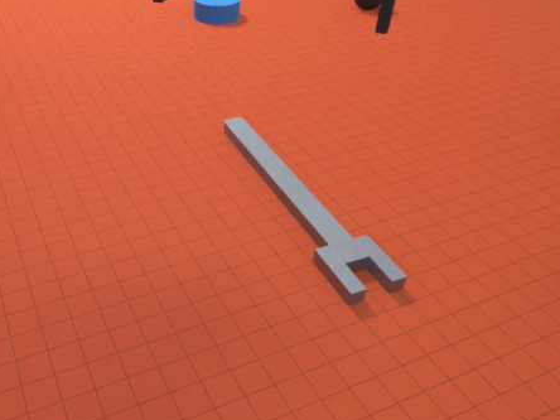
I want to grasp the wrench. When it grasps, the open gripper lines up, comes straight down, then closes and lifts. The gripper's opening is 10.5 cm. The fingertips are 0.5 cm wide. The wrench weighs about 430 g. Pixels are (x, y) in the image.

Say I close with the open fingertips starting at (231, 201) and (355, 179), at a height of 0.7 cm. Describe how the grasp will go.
It's held firmly, and lifts cleanly.
